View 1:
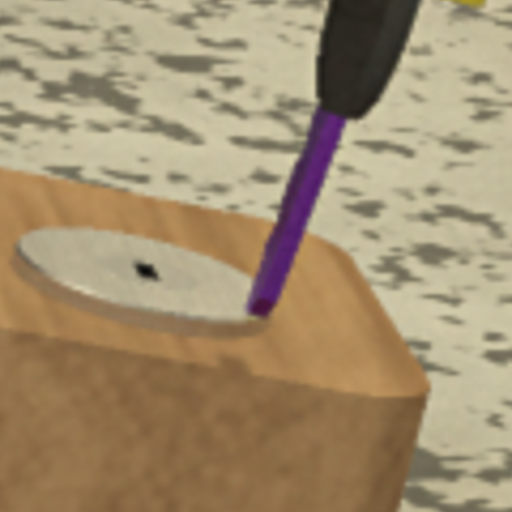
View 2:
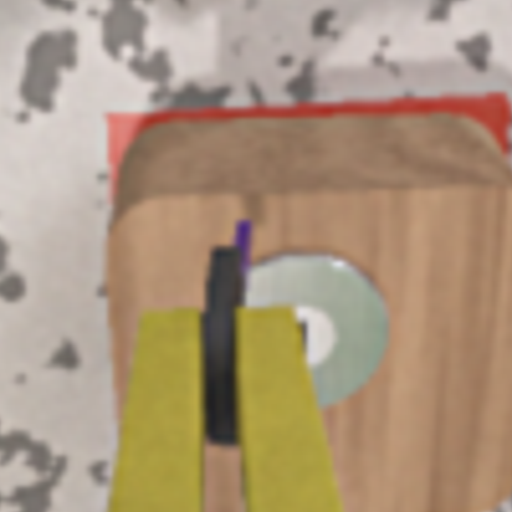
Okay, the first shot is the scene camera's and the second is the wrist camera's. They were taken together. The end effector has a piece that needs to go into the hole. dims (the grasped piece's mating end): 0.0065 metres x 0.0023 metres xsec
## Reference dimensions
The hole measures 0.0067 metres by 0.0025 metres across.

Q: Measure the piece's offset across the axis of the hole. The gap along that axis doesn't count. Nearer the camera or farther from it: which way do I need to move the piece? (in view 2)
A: Farther from it.
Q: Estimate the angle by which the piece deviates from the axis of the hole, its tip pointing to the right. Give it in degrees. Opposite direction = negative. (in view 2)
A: 6
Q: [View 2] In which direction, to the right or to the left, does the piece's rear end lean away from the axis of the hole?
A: left
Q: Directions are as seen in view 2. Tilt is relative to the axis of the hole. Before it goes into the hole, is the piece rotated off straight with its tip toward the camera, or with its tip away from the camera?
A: It's rotated with its tip away from the camera.
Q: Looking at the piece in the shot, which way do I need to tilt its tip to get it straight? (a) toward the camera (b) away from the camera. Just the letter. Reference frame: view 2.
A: a
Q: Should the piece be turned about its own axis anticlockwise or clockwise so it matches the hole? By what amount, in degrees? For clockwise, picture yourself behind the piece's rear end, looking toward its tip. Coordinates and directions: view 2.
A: Unclear from this view: probably between 16° clockwise and 21° anticlockwise. A closer look or another angle would help.
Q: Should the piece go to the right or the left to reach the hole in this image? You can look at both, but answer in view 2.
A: The right
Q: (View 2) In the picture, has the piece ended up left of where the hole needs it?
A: Yes
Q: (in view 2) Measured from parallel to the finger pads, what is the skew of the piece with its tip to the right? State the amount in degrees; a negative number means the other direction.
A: 6
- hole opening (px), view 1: (146, 271)
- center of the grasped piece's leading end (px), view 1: (255, 313)
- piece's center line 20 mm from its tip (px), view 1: (315, 154)
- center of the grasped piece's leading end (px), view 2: (246, 233)
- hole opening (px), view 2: (298, 337)
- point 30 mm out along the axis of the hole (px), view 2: (314, 439)
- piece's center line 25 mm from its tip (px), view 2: (233, 300)
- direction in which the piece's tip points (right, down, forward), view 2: [0.06, -0.28, 0.96]
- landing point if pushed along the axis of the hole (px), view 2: (245, 223)
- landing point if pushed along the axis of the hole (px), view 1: (247, 342)
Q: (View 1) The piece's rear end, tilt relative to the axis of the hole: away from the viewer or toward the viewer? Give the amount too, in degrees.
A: toward, 2°
